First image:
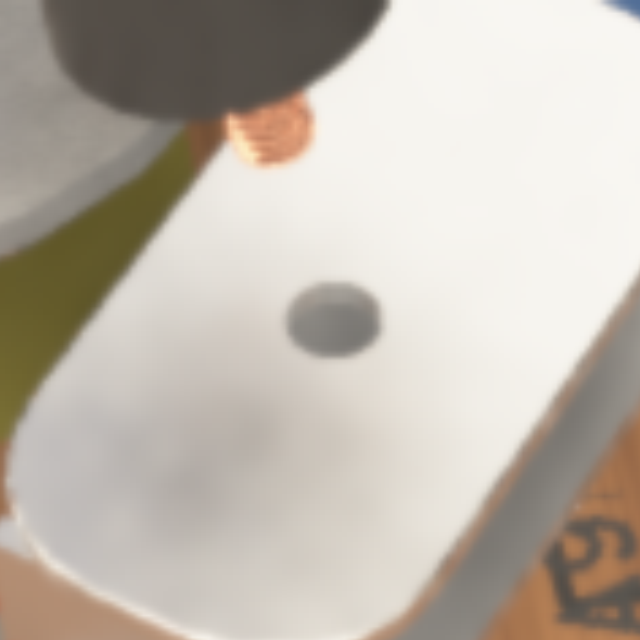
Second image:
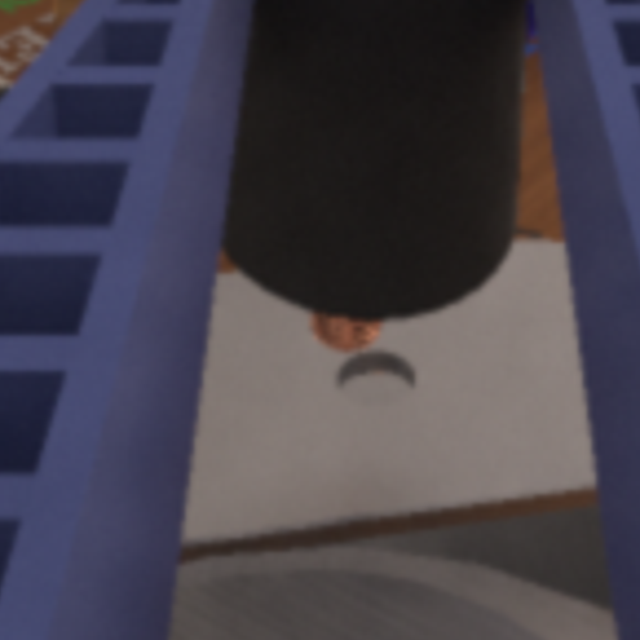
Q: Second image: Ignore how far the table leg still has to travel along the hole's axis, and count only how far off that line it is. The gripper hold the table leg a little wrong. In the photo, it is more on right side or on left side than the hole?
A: Left side
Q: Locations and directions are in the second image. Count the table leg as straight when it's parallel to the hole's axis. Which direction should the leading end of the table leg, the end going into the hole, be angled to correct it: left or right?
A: right
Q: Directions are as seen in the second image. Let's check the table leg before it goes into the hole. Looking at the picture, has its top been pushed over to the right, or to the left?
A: Right
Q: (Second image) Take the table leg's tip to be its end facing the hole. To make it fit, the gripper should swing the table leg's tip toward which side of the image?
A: Right
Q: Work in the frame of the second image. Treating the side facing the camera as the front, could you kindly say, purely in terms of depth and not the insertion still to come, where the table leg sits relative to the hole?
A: In front of it
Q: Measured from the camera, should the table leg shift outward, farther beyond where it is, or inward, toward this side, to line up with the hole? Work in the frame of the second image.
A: Outward
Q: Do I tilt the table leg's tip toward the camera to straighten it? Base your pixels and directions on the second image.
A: Yes.
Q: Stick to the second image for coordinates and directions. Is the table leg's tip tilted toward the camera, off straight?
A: No.
